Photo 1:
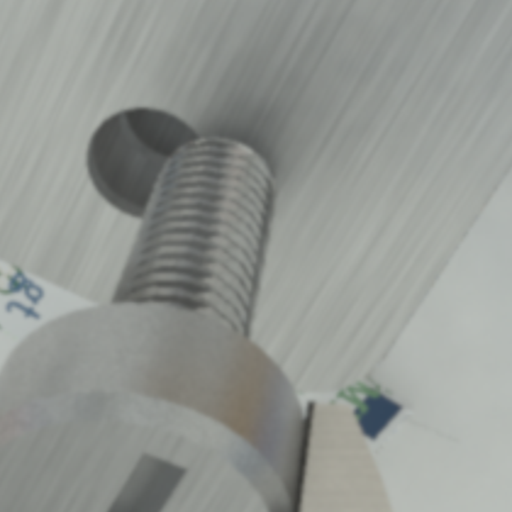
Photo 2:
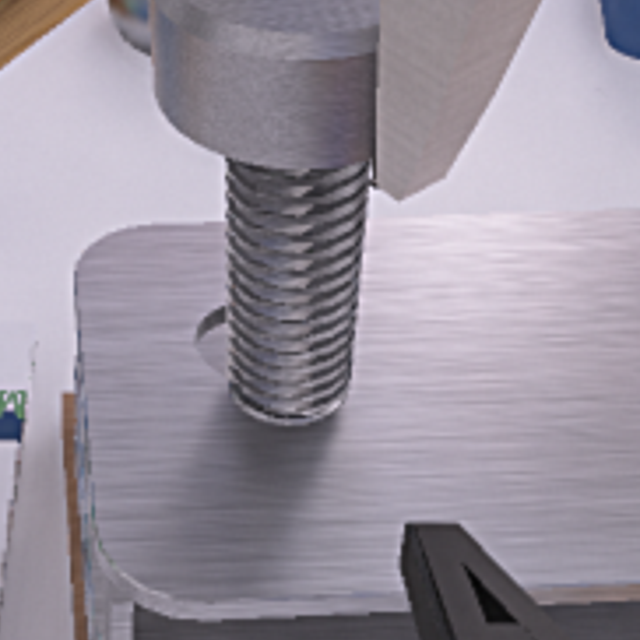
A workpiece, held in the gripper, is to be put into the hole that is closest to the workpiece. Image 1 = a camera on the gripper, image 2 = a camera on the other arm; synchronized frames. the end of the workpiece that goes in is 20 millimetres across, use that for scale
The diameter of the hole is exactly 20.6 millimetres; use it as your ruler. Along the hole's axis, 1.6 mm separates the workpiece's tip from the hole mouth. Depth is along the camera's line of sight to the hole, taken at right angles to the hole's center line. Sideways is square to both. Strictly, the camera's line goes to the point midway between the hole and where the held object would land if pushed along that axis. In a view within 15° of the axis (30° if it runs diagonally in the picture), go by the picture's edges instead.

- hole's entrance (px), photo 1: (148, 165)
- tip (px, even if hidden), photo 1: (219, 186)
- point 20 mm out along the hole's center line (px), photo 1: (118, 218)
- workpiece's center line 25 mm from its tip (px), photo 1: (194, 274)
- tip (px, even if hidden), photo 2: (288, 383)
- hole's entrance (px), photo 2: (257, 341)
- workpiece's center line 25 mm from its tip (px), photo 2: (293, 265)
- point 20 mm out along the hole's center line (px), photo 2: (268, 244)
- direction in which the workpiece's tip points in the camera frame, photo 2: [0.07, 0.67, 0.74]
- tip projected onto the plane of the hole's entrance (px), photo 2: (287, 390)
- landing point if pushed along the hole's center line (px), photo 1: (220, 182)
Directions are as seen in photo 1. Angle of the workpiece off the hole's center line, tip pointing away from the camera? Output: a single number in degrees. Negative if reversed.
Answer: -5
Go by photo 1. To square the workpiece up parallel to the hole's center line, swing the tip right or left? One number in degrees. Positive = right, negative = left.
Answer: 3
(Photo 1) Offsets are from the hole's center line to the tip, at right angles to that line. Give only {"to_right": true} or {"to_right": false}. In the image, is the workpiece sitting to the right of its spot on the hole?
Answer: {"to_right": true}
